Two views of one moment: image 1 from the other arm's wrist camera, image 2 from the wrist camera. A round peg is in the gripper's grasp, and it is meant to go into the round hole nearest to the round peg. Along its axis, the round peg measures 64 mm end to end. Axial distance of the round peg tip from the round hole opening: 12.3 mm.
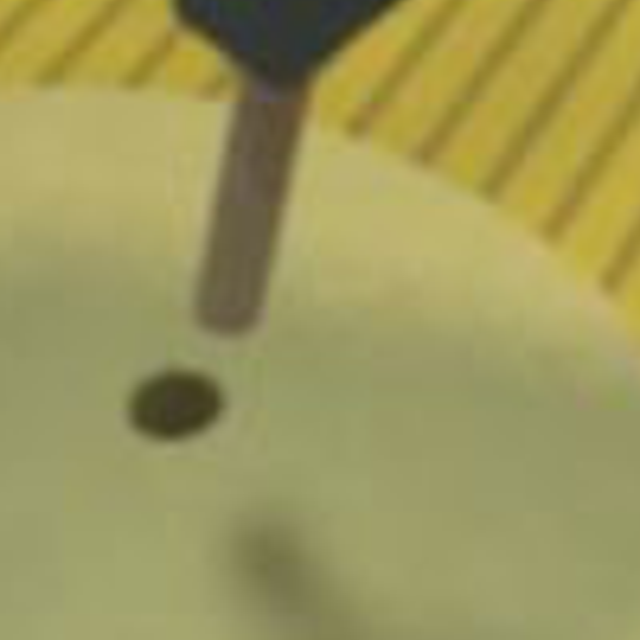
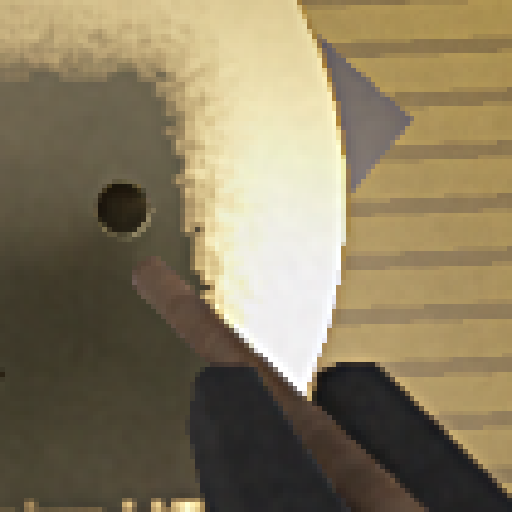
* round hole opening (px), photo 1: [176, 400]
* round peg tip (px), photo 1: [226, 312]
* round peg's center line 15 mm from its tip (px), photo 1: [259, 155]
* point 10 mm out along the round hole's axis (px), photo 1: [162, 304]
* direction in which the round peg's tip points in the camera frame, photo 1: [-0.25, 0.78, 0.57]
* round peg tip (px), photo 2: [150, 275]
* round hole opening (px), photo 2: [123, 209]
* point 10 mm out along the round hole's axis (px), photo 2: [146, 223]
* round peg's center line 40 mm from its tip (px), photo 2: [327, 451]
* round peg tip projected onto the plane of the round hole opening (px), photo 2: [121, 254]
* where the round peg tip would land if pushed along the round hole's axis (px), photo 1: [240, 432]
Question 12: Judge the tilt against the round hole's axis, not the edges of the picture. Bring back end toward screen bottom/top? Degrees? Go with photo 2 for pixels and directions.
Toward screen top, 11°
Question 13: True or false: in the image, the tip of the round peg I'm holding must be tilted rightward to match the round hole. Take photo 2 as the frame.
True
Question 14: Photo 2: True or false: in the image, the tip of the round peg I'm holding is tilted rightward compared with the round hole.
False
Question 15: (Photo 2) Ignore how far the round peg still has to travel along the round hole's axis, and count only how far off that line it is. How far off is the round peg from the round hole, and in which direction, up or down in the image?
5.7 mm down
